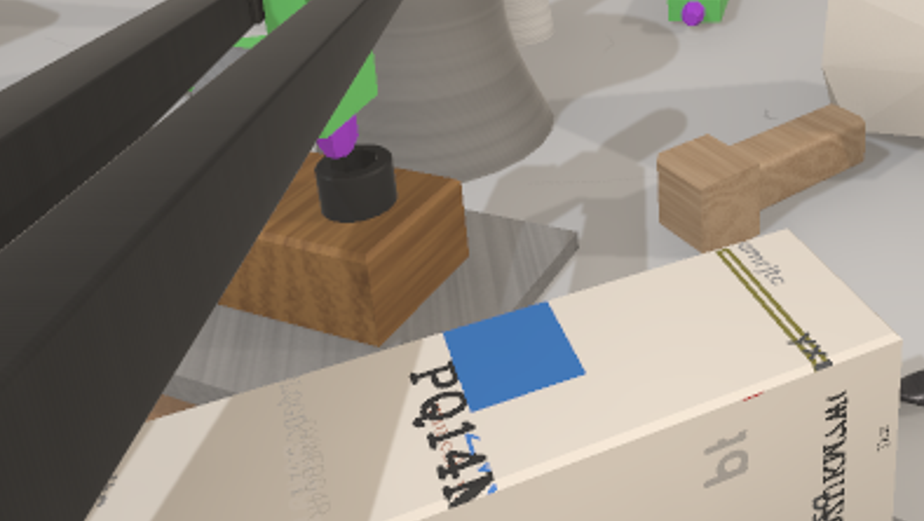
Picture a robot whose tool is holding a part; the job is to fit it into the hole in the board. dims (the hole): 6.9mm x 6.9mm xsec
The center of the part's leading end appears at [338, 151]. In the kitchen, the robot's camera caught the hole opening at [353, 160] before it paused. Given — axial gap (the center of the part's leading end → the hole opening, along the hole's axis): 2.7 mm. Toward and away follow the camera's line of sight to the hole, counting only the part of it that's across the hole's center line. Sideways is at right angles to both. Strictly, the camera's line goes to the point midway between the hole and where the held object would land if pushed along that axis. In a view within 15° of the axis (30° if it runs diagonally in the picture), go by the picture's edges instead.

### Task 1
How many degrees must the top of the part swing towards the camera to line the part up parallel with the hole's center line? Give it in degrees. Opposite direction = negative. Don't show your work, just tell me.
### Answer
-1
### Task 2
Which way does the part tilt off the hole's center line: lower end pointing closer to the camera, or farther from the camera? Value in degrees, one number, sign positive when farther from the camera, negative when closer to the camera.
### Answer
1
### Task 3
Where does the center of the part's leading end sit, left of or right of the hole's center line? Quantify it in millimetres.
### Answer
Left, 2.0 mm
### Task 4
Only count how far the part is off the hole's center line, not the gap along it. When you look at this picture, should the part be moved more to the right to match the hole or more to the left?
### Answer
right
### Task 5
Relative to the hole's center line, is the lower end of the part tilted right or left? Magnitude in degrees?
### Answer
Left, 1°
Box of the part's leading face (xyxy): [325, 145, 351, 158]
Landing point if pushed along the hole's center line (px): [341, 167]
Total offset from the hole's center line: 2.4 mm
